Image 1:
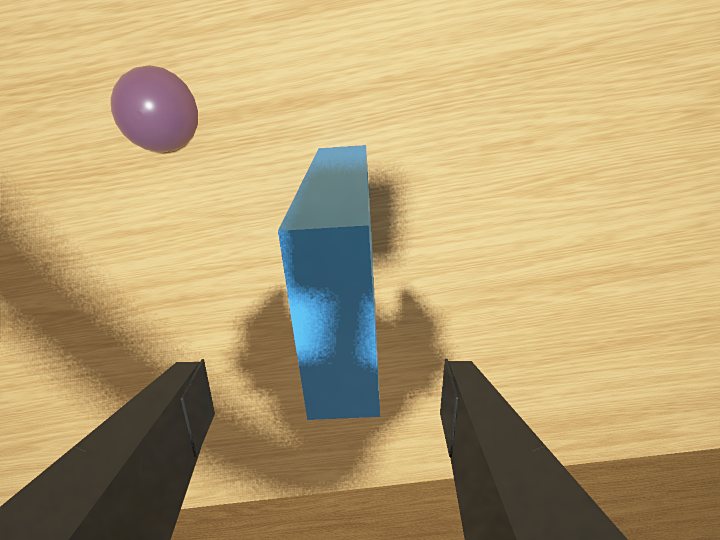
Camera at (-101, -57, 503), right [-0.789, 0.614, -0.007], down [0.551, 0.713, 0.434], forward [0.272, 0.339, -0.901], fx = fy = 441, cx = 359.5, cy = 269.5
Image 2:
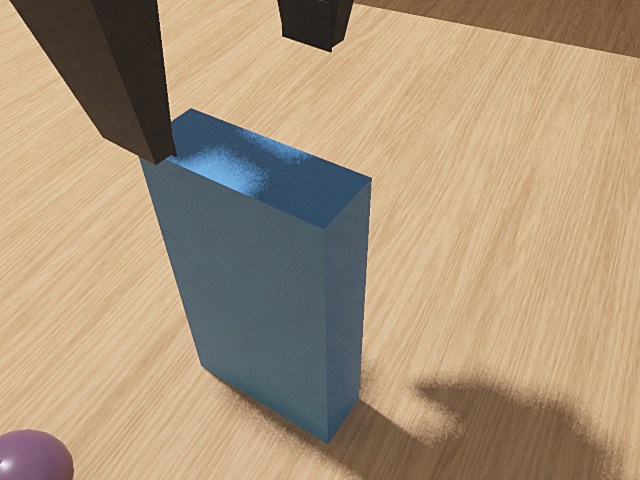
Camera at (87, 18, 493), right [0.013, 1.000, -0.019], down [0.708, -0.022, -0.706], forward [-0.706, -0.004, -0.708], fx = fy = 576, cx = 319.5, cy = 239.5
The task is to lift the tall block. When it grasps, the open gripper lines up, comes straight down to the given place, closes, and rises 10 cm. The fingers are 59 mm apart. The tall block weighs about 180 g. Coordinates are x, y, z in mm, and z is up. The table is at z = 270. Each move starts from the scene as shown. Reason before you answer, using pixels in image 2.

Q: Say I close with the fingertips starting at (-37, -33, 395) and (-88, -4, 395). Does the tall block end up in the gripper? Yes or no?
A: Open fingertips: (132, 176) and (254, 78)
Their height above the table: 125 mm
Way in: clear.
Between the pads: nothing. They close 5 mm short of it.
Answer: No

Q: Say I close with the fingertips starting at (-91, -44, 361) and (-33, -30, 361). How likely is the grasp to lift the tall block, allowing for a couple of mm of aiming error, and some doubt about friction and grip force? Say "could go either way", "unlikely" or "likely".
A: Open fingertips: (159, 158) and (168, 269)
Their height above the table: 91 mm
Way in: clear.
The fingers overlap it by 30 mm from their tips.
They meet a corner or a slope.
That's too steep for friction to hold.
Answer: unlikely
